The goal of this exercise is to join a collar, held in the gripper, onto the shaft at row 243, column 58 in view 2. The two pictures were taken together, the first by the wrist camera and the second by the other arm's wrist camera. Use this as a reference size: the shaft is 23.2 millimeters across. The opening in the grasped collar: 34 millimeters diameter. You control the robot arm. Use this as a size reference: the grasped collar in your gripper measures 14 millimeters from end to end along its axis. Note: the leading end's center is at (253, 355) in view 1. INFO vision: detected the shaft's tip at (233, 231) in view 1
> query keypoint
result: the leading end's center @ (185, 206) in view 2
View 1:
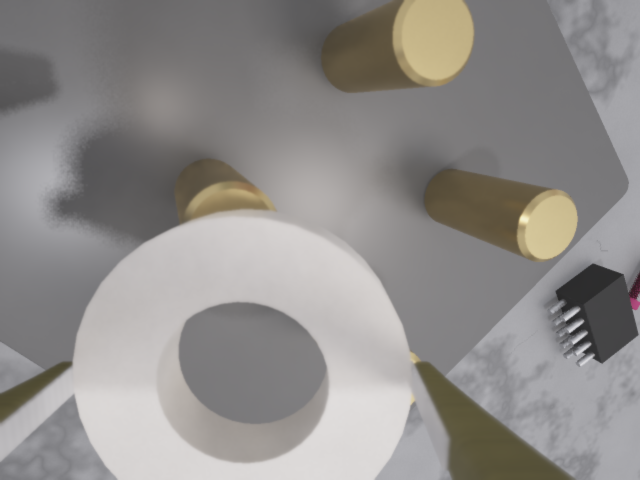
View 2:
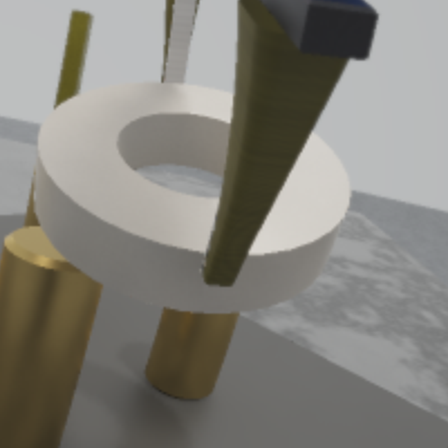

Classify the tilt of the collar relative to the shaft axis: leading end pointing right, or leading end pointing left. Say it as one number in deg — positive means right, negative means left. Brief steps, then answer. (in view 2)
Leading end at (185, 206)
10 mm back along its center line: (194, 167)
If it were straight, that would be at (196, 162)
The difference has a component of 2.5 px left
At about 4.65 px/mm, that's 2.5 / 4.65 = 0.5 mm
Its rear end leans asin(0.5 / 10) = 3° that way, so its leading end points right
Answer: 3
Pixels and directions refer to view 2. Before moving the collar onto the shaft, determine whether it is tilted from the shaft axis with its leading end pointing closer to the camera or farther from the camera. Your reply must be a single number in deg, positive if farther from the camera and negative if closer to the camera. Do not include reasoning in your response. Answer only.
20
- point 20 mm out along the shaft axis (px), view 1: (248, 256)
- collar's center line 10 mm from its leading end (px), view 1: (246, 375)
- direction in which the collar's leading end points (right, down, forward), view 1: [0.00, -0.17, 0.99]
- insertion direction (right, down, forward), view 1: [-0.32, -0.26, 0.91]
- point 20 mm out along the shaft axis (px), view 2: (76, 154)
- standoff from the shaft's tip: 12.7 mm
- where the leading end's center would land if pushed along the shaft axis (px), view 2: (171, 260)
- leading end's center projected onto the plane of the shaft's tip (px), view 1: (243, 330)
